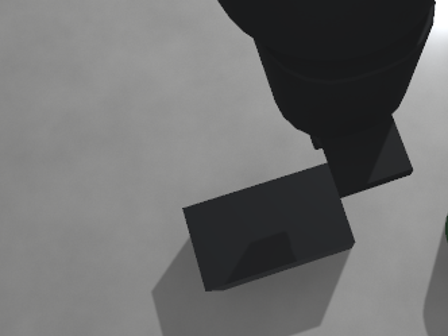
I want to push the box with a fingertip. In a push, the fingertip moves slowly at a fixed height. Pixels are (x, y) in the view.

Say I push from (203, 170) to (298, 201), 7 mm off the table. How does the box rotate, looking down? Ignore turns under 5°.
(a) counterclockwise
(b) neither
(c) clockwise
c
